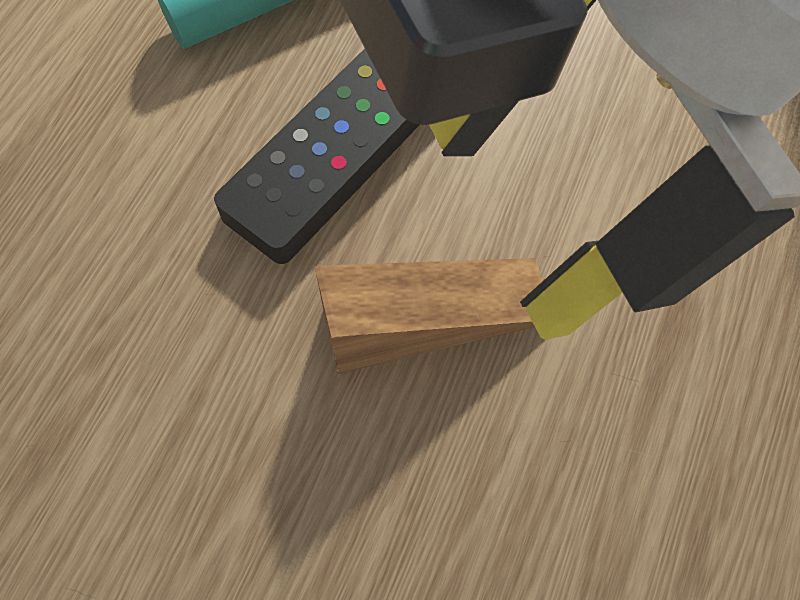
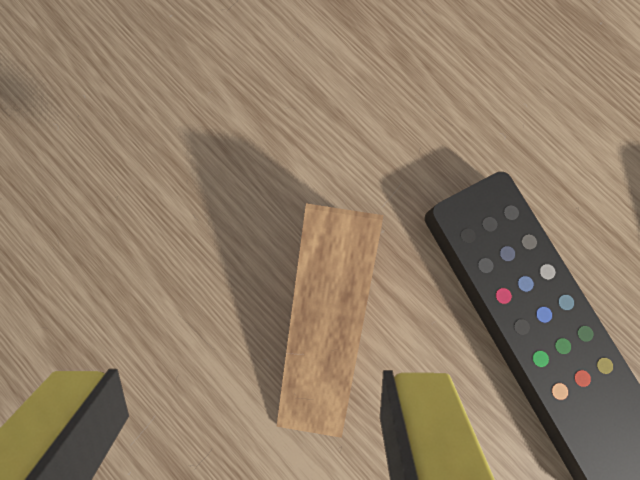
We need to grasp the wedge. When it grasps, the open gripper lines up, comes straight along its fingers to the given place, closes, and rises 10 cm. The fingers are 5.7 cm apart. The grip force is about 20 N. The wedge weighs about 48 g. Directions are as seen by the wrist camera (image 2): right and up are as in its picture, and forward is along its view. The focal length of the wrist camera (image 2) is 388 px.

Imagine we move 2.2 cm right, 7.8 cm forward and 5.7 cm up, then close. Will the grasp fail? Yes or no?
Yes

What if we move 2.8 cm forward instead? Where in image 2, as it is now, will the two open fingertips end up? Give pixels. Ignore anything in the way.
(172, 354) and (365, 355)
